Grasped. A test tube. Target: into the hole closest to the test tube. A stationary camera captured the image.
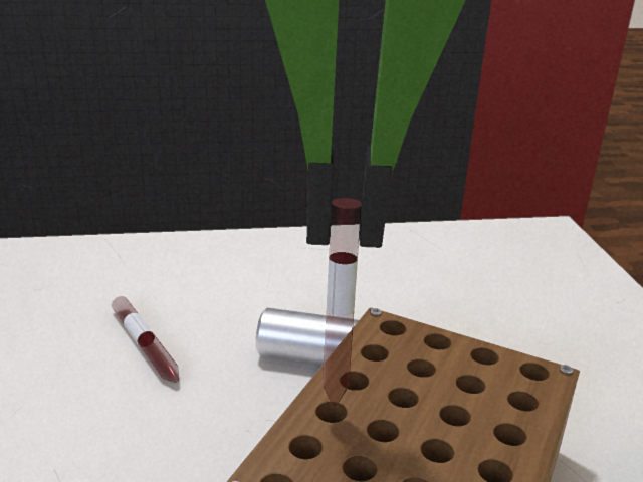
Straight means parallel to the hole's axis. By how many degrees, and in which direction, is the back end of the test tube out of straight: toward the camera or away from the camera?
4°, away from the camera
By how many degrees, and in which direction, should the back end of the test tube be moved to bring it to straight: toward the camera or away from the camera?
4°, toward the camera
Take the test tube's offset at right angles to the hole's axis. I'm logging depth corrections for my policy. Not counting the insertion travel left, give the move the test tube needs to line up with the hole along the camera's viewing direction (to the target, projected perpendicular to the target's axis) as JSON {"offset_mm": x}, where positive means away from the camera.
{"offset_mm": 5.4}
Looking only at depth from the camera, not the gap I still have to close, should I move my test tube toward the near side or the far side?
Toward the far side.
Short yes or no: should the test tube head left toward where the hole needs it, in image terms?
Yes
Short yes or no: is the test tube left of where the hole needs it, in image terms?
No
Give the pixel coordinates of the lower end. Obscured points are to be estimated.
(334, 403)
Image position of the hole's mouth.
(331, 411)
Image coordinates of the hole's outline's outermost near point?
(330, 422)
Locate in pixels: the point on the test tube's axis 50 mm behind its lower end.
(341, 289)
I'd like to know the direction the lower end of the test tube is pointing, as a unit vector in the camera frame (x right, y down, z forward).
[-0.04, 0.91, 0.40]
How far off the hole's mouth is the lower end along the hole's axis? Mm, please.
8.7 mm
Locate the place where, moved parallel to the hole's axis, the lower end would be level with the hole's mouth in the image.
(333, 420)
